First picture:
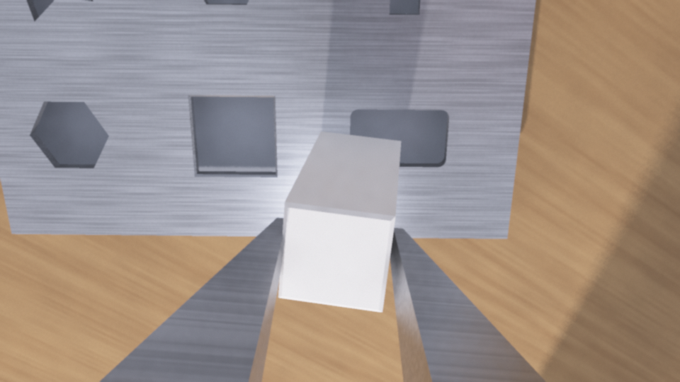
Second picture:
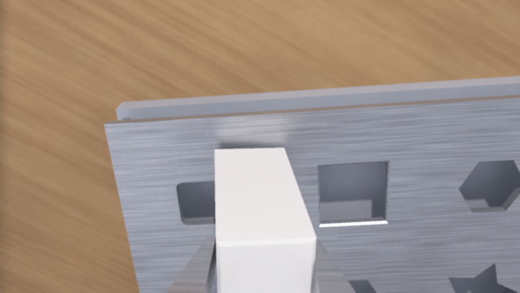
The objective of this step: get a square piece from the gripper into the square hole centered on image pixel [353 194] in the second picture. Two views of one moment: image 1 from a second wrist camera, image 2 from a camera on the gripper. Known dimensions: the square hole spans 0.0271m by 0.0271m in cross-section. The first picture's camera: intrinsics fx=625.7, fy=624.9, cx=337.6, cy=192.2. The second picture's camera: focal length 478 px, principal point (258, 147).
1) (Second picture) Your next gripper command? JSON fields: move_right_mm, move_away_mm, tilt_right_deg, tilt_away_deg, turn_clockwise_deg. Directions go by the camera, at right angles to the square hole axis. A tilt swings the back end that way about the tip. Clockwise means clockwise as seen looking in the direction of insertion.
{"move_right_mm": 40.2, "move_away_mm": 14.9, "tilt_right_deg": -6, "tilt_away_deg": -1, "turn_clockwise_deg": -5}
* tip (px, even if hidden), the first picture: (356, 173)
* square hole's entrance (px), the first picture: (233, 137)
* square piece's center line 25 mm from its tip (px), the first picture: (349, 200)
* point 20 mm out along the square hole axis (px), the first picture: (223, 156)
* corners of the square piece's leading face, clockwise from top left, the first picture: (323, 133), (397, 142), (388, 210), (318, 201)
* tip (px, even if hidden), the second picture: (249, 178)
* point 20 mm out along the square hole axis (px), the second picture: (362, 221)
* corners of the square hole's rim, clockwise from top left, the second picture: (319, 166), (388, 162), (386, 221), (320, 225)
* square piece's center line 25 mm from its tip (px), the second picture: (254, 211)
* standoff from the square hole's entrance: 3 mm
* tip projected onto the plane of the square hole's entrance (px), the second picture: (249, 175)
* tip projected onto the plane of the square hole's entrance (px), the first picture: (356, 170)
